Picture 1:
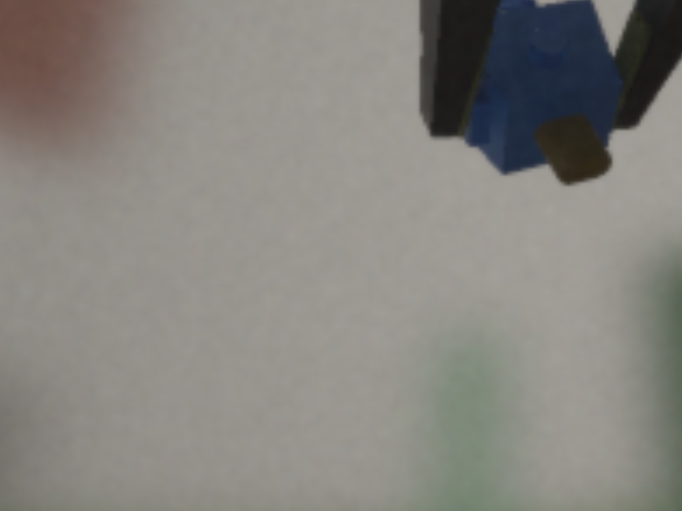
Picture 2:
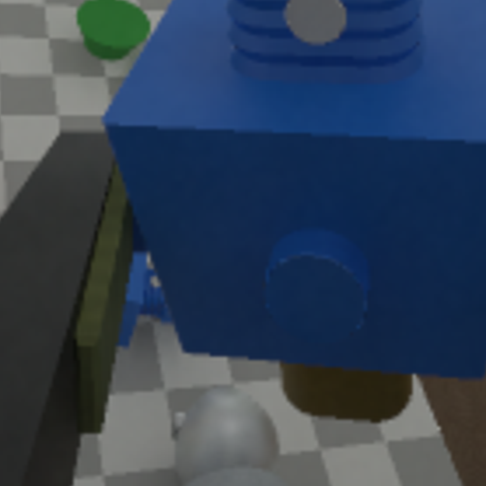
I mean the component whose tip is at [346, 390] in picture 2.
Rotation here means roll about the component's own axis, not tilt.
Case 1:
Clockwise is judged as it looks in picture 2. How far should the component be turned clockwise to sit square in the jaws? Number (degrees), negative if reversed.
-11
